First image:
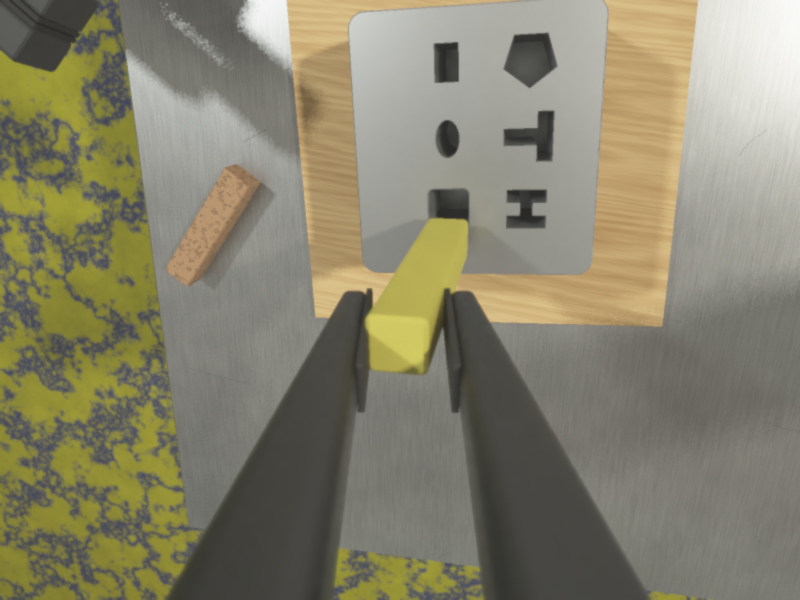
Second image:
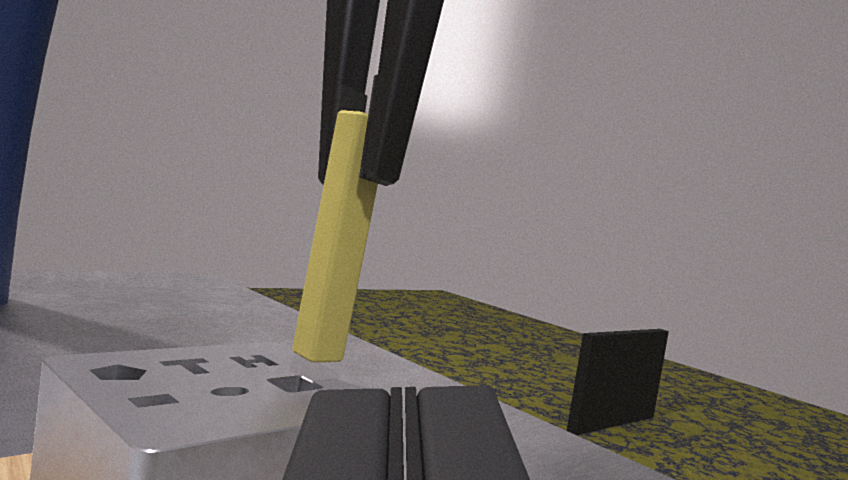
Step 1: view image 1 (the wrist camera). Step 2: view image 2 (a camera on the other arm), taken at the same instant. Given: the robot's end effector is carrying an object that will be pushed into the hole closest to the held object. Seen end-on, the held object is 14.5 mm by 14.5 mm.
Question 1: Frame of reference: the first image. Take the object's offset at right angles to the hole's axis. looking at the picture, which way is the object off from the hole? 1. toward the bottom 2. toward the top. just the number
1

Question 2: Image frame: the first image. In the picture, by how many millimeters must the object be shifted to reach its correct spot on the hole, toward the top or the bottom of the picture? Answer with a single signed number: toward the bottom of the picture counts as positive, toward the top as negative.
-8.4 mm

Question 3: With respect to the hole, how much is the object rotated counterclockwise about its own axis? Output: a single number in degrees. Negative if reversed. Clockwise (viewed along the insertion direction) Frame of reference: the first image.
-2

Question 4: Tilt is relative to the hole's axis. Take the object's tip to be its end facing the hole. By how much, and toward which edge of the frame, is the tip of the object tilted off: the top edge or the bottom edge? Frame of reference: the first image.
3° toward the top edge

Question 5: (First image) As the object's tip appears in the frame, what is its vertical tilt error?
Tip tilted up

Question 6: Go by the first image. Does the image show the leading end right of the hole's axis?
Yes

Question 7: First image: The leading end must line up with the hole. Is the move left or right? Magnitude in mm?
0.9 mm left

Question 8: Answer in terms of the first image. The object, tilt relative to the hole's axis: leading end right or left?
Right

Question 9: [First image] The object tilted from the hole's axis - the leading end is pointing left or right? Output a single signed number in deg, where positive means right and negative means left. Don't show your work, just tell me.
+2
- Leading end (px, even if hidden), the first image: (447,237)
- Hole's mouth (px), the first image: (448,209)
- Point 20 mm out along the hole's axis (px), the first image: (442,221)
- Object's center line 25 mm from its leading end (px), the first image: (437,259)
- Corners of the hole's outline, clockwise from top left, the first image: (427,189), (468,189), (468,229), (428,229)
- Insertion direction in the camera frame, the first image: [0.18, -0.33, 0.93]
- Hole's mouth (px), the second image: (294,383)
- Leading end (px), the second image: (316,356)
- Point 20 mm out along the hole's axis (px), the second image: (302,328)
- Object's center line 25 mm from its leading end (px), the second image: (330,290)
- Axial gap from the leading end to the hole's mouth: 9.0 mm
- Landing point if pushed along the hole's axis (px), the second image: (313,380)
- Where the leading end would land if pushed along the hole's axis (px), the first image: (450,232)
